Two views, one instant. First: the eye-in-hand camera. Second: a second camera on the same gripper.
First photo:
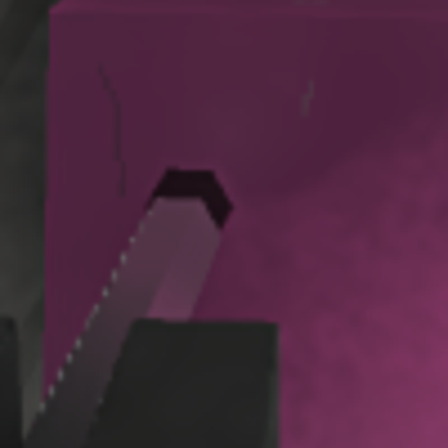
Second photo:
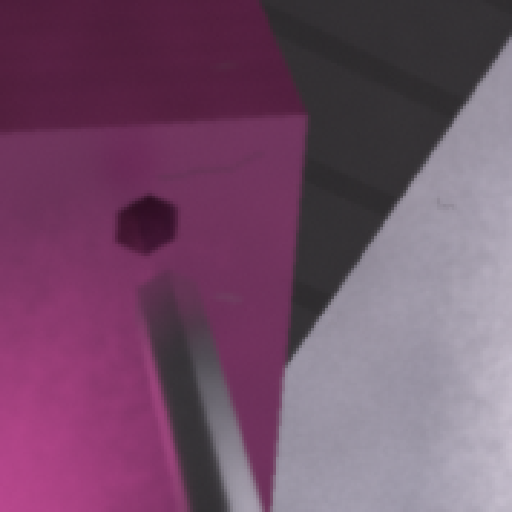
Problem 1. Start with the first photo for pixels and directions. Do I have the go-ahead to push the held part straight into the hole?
Yes. It's lined up and straight, so push it straight in.
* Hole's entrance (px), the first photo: x=188, y=208
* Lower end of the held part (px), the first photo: x=178, y=235
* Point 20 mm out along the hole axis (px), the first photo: x=148, y=290
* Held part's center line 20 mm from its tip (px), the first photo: x=135, y=326
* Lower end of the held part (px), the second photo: x=165, y=296
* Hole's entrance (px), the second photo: x=147, y=225
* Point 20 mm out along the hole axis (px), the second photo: x=201, y=437
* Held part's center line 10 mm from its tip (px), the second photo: x=193, y=406
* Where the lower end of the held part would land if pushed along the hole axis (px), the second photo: x=147, y=227
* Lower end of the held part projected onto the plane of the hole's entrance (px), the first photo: x=191, y=207
